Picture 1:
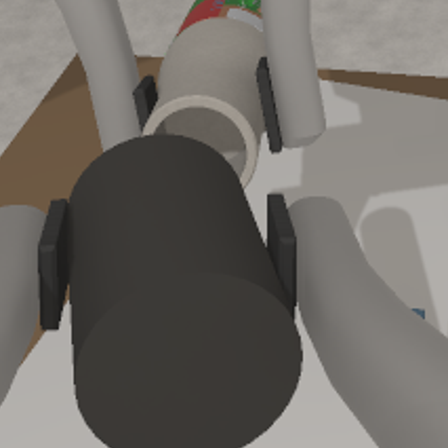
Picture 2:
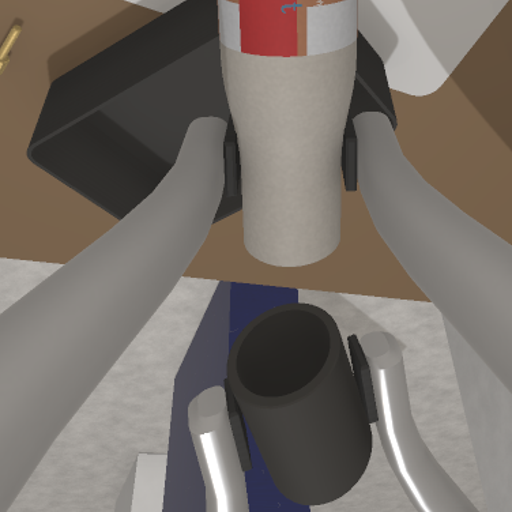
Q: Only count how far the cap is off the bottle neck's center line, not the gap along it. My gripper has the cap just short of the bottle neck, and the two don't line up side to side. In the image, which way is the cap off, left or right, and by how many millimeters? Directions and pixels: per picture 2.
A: Left, 2.2 mm

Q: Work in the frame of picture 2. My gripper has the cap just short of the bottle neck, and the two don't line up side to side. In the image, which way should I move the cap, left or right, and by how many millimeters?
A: Right, 2.2 mm

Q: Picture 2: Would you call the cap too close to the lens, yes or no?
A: Yes

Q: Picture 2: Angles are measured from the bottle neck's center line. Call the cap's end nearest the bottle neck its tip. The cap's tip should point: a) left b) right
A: b

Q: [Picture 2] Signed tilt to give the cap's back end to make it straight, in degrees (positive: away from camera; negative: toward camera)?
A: -9°
